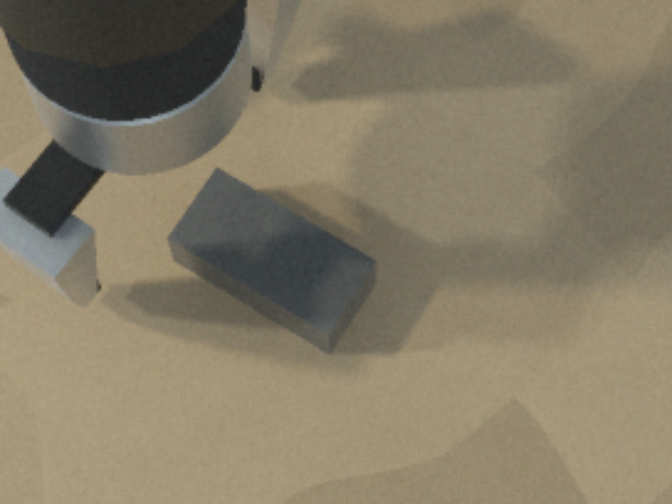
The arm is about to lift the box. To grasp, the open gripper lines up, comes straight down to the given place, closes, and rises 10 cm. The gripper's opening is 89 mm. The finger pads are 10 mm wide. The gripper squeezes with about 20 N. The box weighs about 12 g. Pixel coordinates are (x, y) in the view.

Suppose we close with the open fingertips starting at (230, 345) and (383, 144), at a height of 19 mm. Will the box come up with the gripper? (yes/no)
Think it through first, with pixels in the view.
Way in: clear.
The fingers overlap it by 5 mm from their tips.
Width at the pads: 31 mm
Once gripped, the pads press on it about 5° from head-on.
Weight: about 12 g
Center of mass: (273, 260), 8 mm horizontally from the middle of where it's gripped
The pads can hold that.
Answer: yes
